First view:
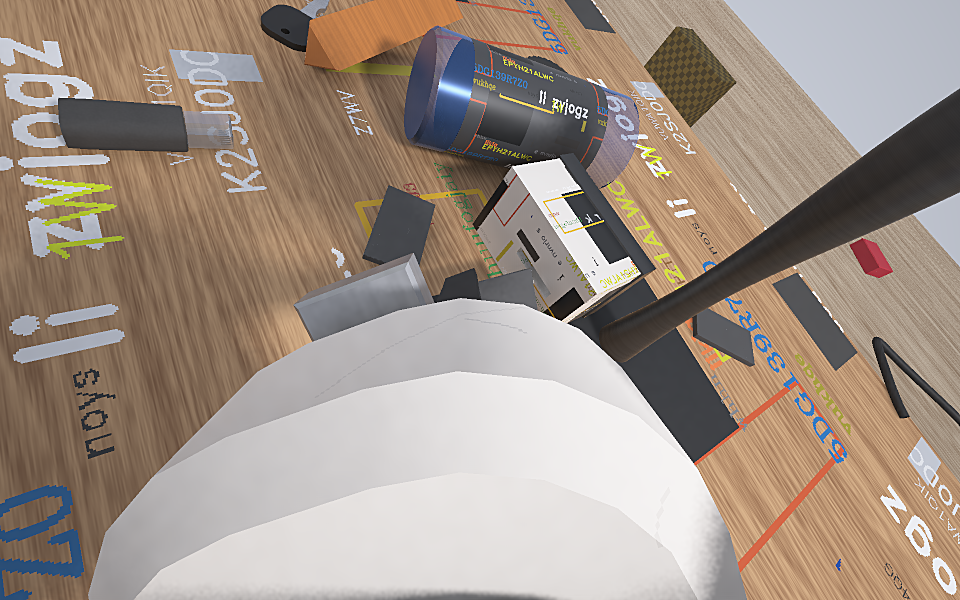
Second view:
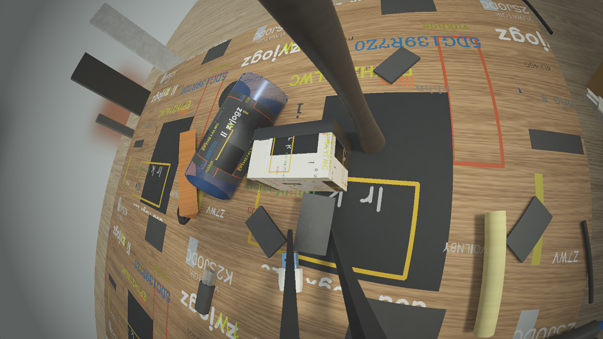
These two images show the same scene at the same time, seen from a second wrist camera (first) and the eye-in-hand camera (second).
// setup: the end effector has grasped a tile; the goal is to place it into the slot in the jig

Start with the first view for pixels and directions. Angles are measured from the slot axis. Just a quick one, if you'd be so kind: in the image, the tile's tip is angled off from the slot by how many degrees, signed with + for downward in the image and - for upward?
+4°
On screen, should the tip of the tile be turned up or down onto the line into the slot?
up
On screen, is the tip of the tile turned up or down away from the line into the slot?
down
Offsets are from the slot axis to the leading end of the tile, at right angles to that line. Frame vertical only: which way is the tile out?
Toward the bottom
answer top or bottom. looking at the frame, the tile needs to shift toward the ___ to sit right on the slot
top
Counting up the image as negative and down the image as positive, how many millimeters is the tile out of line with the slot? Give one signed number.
+8.8 mm
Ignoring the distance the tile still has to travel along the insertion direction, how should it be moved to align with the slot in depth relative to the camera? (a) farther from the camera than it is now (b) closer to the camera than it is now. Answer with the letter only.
a
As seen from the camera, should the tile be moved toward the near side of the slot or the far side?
far
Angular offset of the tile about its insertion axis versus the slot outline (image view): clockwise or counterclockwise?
clockwise
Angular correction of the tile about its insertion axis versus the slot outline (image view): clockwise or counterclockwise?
counterclockwise
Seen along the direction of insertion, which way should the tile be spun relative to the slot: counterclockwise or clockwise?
It should be spun counterclockwise.
